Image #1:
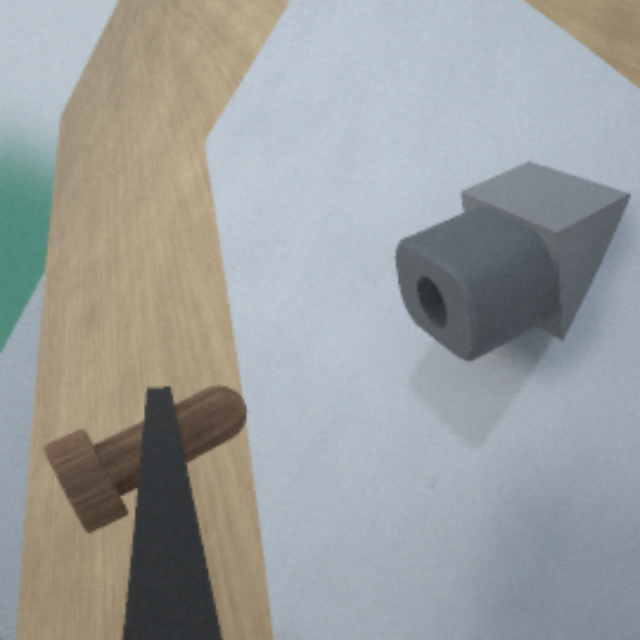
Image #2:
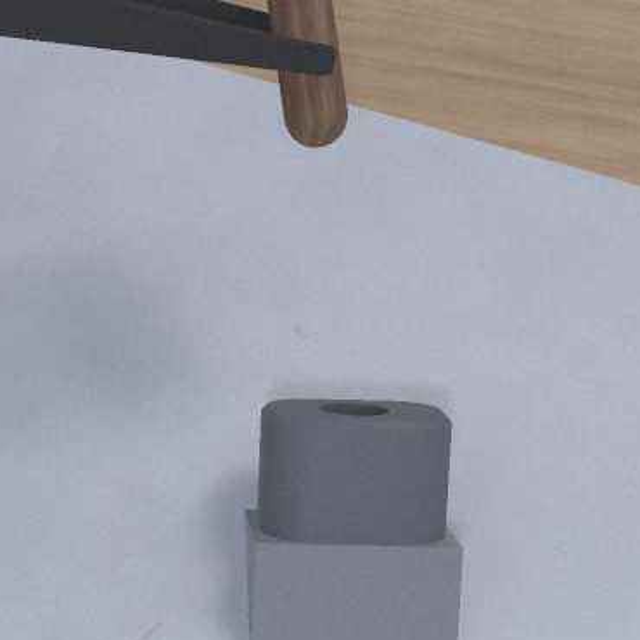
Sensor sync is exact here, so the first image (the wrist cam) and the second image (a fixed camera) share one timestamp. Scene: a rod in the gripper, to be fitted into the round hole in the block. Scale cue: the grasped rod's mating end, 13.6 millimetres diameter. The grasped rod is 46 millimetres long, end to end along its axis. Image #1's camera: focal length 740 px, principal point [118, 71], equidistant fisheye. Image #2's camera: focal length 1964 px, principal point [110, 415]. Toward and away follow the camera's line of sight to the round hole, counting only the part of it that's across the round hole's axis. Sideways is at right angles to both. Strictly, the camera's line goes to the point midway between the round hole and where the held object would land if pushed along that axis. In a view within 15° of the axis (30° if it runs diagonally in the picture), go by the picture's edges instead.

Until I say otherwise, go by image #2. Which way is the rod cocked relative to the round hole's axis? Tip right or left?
Right
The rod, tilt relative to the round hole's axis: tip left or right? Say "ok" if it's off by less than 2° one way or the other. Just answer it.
Right
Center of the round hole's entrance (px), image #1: [431, 302]
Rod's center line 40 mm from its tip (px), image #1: [88, 479]
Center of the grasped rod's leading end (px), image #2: [320, 147]
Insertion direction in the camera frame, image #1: [0.95, -0.28, 0.11]
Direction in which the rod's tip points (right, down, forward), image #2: [0.15, 0.98, 0.11]
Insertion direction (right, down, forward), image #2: [-0.03, 0.98, 0.18]
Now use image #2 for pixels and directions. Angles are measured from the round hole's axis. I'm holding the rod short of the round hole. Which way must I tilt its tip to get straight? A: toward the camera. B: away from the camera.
B
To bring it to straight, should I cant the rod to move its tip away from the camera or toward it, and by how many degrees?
Tip away from the camera, 3.0°
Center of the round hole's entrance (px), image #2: [354, 409]
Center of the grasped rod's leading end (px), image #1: [242, 400]
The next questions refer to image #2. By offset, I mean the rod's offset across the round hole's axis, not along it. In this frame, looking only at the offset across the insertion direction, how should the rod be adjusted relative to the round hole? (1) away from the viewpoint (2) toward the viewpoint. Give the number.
1
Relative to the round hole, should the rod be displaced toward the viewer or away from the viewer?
Away from the viewer
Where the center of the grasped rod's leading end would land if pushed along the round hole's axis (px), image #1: [451, 313]
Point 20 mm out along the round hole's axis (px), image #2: [358, 319]
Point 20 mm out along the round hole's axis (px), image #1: [365, 331]
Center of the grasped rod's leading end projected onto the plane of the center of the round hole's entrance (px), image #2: [308, 409]
